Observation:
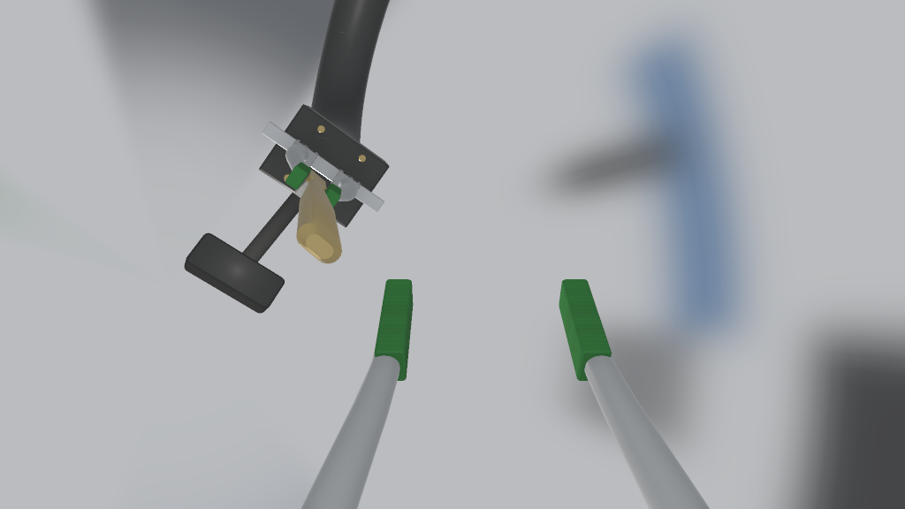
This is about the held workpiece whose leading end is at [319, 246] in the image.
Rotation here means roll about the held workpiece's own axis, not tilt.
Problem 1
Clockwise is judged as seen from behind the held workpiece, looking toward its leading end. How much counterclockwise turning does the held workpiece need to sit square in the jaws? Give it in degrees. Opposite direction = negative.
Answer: -8
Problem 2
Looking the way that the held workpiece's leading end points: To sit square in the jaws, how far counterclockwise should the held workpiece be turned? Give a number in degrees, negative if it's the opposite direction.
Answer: -8
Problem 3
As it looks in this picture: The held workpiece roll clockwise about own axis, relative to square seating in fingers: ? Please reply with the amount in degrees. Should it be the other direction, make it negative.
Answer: +8
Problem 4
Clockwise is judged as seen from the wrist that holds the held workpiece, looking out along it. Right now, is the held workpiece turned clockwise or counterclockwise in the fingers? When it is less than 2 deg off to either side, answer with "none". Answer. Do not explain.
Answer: counterclockwise
